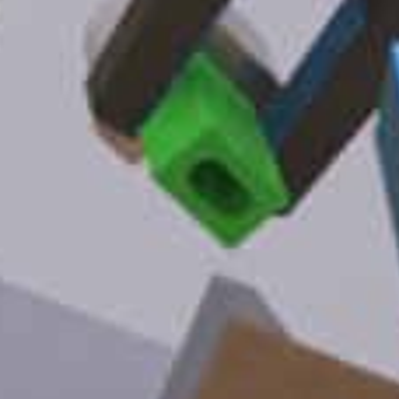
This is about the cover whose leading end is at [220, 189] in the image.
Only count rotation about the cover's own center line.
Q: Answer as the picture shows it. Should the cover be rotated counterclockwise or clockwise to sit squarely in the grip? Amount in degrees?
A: counterclockwise, 15°

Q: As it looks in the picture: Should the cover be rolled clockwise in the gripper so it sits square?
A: no

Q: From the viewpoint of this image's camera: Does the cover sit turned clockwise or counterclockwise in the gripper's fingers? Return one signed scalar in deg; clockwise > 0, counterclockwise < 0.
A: +15
